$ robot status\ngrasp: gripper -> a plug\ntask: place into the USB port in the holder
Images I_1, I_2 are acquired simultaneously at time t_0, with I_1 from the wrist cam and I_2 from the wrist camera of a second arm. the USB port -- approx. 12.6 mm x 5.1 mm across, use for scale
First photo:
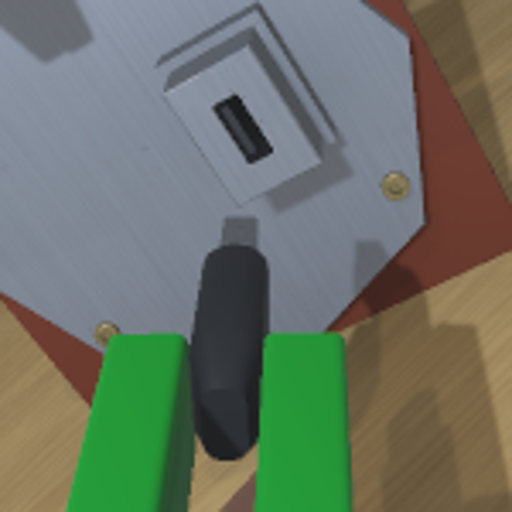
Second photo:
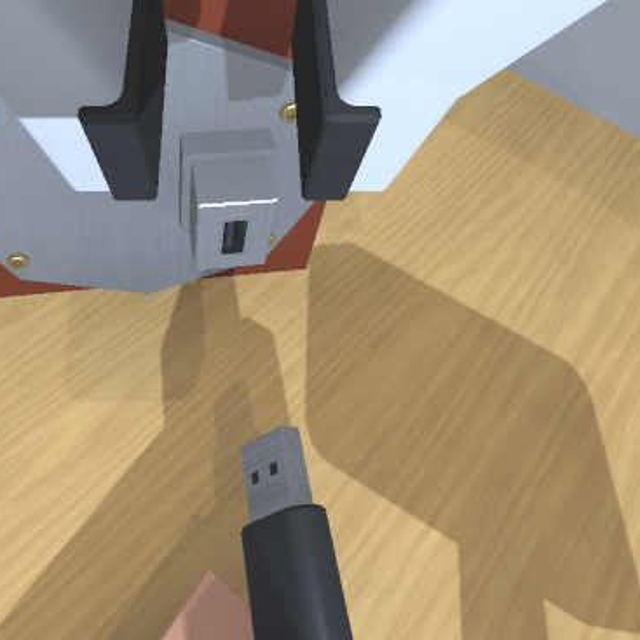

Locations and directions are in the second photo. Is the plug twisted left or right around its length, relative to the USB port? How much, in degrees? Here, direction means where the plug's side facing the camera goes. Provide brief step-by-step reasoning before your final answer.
Across its tip, its midline runs from (258, 437) to (278, 438)
Matched to the USB port, that would run from (256, 439) to (281, 436)
So it's rolled about 30° right
=> Right, 30°
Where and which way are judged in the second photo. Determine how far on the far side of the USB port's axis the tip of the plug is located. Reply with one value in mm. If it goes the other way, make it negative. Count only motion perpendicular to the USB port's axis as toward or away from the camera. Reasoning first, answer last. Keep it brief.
The second photo: tip at (268, 437), USB port at (234, 237)
The first photo: tip at (242, 254), USB port at (243, 129)
Let g be the gap along the axis, d the offset away from the second photo's camera, and s the offset to the right in the second photo
s ≈ -0.4 mm
In the second photo it looks 35.6 mm out along the axis: 0.83 g + 0.56 d = 35.6
In the first photo it looks 2.3 mm across the axis (right is positive): 0.76 d + 0.65 s = 2.3
Solving: g = 40.6 mm, d = 3.4 mm
=> 3.4
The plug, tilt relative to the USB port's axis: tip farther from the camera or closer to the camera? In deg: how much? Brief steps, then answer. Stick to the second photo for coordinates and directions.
If it were straight, the plug would be seen about 74° from end-on
It's seen about 75° from end-on
Its rear end leans 75 - 74 = 1° farther from the camera, so its tip points closer to the camera
=> Closer, 1°
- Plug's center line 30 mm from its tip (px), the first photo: (229, 382)
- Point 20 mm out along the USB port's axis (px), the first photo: (236, 176)
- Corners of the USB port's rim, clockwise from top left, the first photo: (210, 106), (236, 92), (275, 151), (249, 165)
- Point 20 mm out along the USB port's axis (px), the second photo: (249, 320)
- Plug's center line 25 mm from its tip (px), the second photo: (298, 620)
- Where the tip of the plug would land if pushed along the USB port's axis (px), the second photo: (233, 246)
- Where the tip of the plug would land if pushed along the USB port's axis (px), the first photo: (254, 144)
